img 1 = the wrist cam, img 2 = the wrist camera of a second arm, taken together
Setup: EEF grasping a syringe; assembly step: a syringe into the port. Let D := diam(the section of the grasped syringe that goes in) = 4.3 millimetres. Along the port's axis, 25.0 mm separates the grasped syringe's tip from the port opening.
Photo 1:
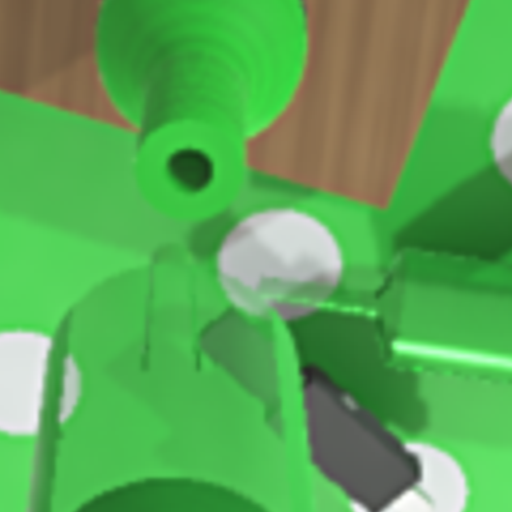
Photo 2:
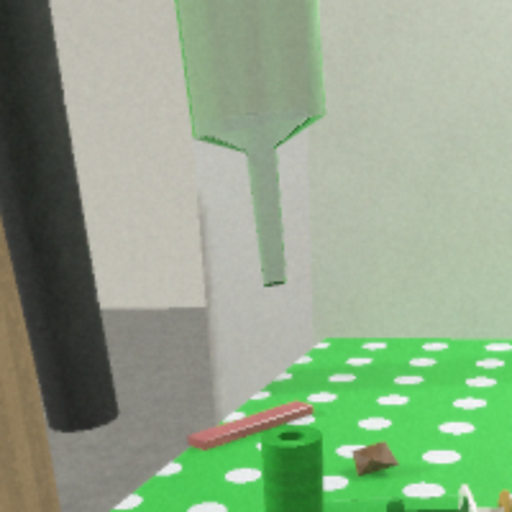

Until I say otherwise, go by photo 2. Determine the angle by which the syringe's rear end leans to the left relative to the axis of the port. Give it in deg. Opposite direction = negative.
3.5
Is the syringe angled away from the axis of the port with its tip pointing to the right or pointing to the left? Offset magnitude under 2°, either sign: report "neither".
Right
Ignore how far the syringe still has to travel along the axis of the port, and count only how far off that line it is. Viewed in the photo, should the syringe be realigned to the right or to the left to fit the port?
Right
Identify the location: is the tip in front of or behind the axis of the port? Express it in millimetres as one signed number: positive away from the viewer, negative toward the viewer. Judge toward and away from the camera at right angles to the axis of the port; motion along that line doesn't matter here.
-2.2
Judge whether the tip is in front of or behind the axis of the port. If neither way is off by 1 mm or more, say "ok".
In front
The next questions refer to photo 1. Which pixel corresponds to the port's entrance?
(189, 170)
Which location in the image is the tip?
(171, 262)
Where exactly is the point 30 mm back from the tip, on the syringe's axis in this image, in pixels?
(171, 436)
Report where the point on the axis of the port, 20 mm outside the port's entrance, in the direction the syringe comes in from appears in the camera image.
(180, 265)
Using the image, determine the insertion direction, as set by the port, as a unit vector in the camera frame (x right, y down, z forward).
[0.04, -0.44, 0.90]
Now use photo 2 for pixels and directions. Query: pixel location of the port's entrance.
(291, 435)
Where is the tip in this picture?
(275, 283)
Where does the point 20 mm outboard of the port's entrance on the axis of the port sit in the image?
(287, 313)
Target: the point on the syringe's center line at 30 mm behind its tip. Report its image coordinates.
(251, 55)
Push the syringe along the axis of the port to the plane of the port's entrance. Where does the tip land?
(281, 440)
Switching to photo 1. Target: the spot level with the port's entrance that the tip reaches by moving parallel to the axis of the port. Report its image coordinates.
(183, 144)
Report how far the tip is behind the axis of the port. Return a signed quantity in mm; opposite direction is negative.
-2.7
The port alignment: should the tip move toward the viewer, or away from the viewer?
Away
